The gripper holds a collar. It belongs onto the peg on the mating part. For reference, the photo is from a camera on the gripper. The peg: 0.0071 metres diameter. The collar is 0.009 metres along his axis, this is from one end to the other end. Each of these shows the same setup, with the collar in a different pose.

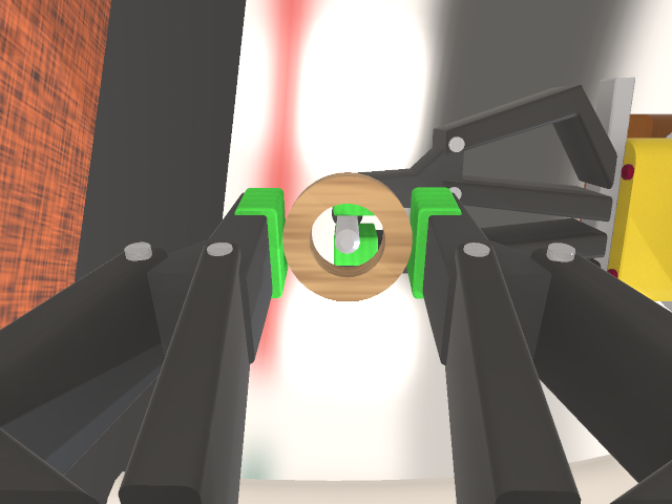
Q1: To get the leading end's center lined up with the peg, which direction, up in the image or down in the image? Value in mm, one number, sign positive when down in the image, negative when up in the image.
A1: 4.8

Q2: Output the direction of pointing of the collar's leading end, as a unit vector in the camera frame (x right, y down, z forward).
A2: [0.03, -0.27, 0.96]

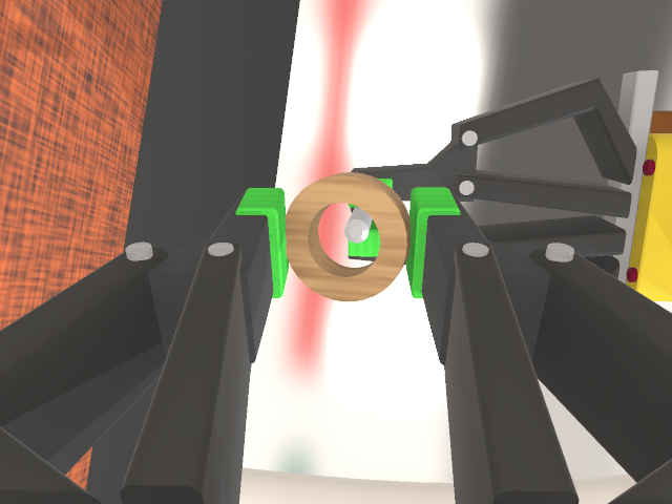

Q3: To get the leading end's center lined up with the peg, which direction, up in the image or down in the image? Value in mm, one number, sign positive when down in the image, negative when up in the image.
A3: 2.8

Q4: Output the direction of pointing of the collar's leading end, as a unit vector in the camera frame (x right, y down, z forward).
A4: [0.29, -0.24, 0.93]

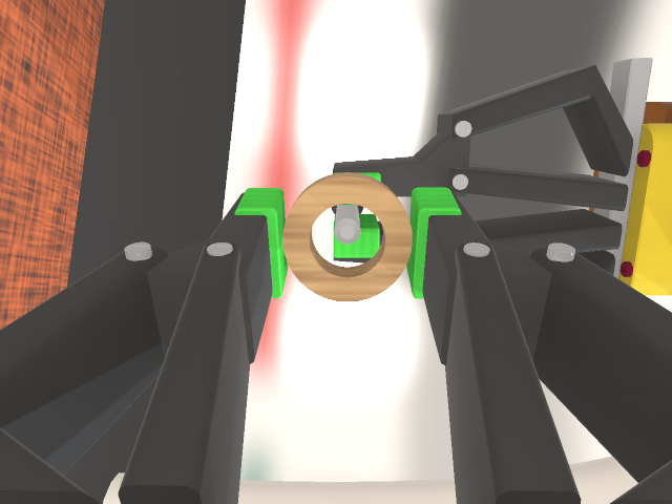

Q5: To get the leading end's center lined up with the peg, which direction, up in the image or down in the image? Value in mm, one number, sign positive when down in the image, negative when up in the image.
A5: 0.0

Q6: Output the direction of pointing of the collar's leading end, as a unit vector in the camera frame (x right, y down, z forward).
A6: [0.03, -0.27, 0.96]

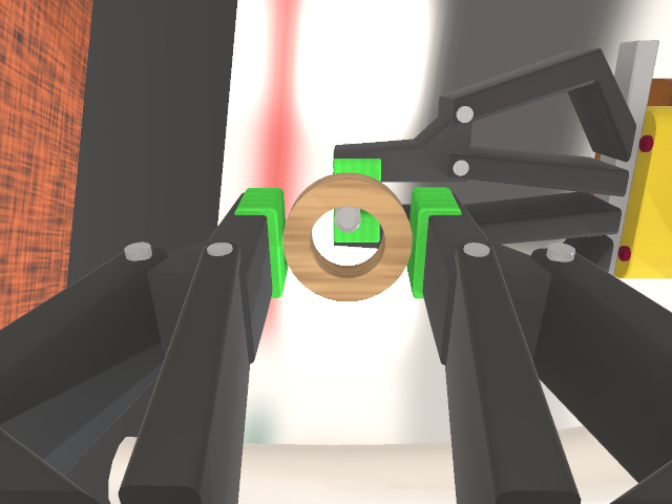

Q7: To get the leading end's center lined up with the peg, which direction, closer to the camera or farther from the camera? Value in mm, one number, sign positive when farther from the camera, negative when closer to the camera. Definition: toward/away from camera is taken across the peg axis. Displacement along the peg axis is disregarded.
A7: -2.4

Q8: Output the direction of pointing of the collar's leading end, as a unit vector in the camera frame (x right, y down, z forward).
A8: [0.03, -0.34, 0.94]

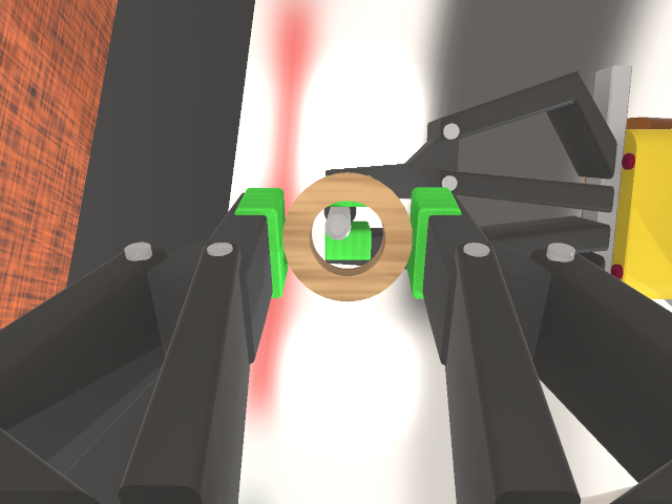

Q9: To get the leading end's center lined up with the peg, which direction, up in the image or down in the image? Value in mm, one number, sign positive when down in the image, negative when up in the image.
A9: -1.1

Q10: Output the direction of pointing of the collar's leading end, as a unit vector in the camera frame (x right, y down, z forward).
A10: [0.03, -0.19, 0.98]
